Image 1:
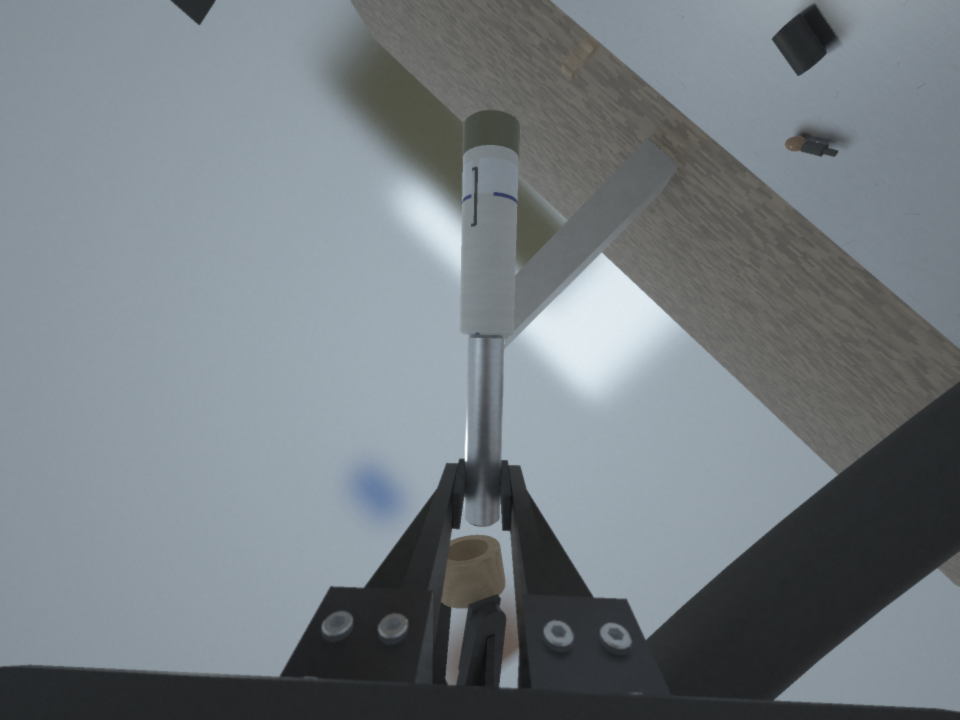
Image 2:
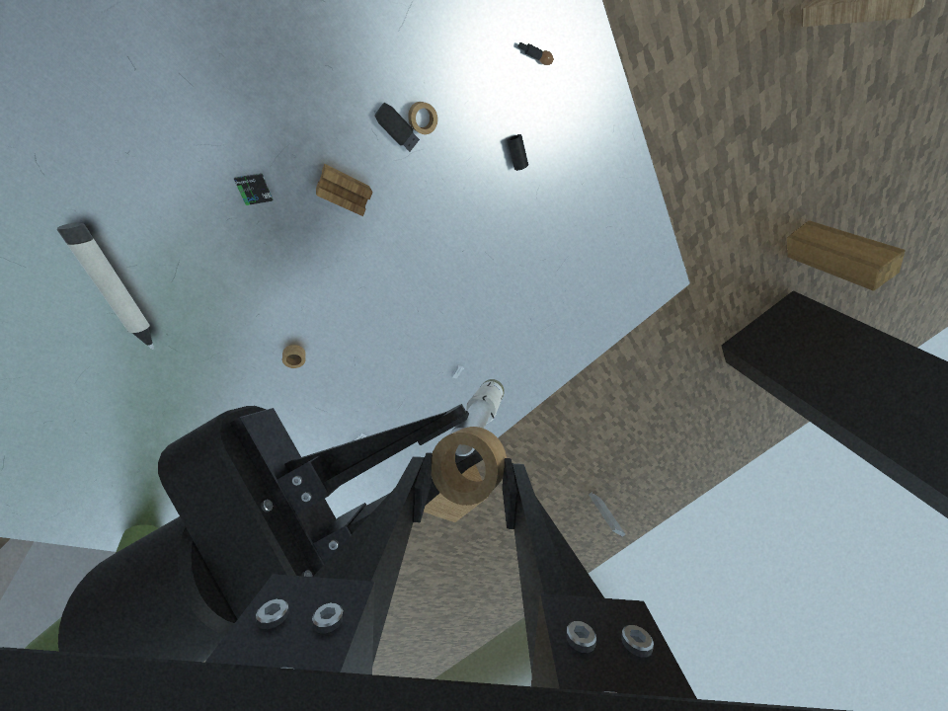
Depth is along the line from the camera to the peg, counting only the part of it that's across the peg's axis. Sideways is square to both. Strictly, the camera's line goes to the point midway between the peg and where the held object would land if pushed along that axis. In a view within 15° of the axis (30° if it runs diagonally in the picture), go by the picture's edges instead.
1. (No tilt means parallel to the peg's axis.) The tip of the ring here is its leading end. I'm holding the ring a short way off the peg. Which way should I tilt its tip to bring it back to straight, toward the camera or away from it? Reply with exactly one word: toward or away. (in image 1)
toward

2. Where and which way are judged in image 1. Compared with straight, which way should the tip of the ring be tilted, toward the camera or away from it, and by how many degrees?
Toward the camera, 6°

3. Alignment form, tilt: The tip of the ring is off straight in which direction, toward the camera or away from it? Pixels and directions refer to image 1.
The tip is off straight by 6° away from the camera.

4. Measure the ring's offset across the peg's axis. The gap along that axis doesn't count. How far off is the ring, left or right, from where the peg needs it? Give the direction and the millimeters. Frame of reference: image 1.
5.0 mm left

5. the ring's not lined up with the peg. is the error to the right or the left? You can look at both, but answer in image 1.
to the left

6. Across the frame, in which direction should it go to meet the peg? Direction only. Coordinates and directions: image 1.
right

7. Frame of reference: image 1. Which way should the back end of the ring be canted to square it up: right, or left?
It should be canted left.

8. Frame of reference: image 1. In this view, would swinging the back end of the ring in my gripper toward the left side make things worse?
No

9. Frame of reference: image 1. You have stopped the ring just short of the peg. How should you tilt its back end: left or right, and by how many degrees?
Left, 10°

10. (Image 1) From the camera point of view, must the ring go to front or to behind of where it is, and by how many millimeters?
To front, 6.1 mm

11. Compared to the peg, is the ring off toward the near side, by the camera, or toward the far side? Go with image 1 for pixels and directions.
Toward the far side, 6.1 mm.
